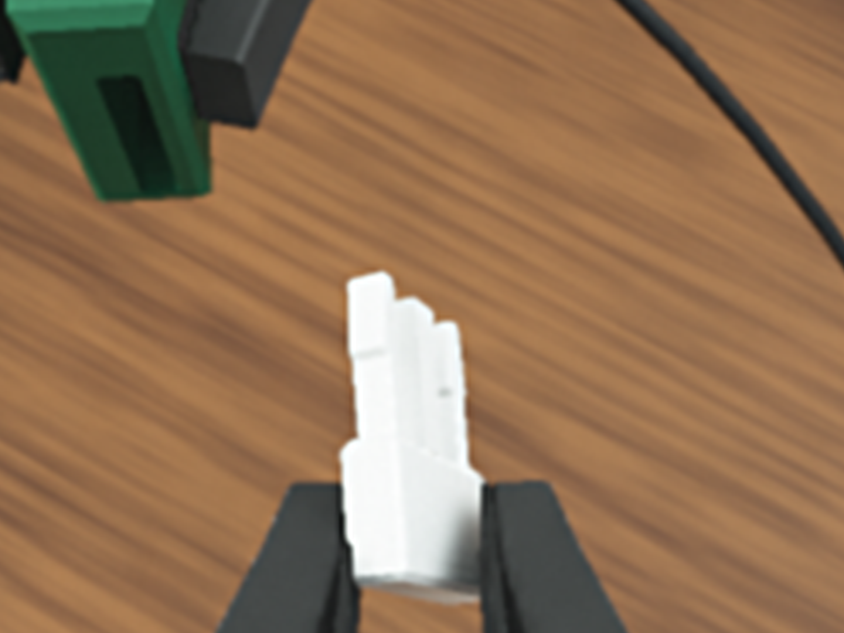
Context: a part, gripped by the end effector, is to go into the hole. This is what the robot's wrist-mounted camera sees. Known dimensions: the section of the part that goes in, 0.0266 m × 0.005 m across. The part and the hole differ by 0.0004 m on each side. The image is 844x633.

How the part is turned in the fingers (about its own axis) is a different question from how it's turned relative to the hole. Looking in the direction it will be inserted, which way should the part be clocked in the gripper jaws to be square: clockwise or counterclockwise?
Clockwise
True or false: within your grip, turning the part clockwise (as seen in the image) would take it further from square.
False
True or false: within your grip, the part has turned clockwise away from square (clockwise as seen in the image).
False
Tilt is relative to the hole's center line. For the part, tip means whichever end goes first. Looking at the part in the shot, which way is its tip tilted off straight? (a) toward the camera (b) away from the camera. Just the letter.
a
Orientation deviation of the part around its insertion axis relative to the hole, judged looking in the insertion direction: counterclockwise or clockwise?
counterclockwise
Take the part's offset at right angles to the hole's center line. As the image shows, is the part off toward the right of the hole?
Yes
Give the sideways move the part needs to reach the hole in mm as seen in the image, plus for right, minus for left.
-35 mm
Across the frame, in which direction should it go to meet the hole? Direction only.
left
